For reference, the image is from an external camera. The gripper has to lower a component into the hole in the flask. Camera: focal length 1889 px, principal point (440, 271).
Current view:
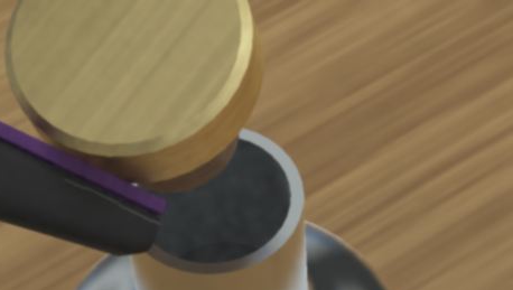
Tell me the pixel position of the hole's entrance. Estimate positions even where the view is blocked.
(212, 197)
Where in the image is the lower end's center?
(175, 132)
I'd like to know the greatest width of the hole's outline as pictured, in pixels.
157 px
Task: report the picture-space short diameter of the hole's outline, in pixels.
127 px
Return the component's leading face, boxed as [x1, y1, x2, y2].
[111, 73, 239, 192]
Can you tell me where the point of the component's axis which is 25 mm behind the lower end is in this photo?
(126, 37)
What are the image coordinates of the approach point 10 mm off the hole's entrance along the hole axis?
(207, 149)
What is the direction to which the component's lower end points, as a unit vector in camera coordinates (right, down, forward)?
[0.07, 0.33, 0.94]
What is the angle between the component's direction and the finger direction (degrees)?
50.0°
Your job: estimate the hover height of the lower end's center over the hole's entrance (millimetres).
11.7 mm
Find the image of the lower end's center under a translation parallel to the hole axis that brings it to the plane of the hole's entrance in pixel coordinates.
(182, 190)
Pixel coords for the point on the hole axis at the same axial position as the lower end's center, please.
(206, 140)
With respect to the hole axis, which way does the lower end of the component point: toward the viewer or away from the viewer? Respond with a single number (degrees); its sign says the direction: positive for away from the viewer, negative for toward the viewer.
12.3
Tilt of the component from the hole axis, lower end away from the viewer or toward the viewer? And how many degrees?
away, 12.3°
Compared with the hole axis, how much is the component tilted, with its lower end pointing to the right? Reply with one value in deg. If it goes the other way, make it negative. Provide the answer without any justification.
8.4
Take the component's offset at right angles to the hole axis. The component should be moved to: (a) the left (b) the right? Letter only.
b
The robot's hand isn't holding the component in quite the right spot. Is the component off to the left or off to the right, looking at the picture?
It's off to the left.
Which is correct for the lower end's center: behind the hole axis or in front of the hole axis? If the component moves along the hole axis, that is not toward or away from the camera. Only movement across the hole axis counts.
behind
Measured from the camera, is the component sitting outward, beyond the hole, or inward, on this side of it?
Outward
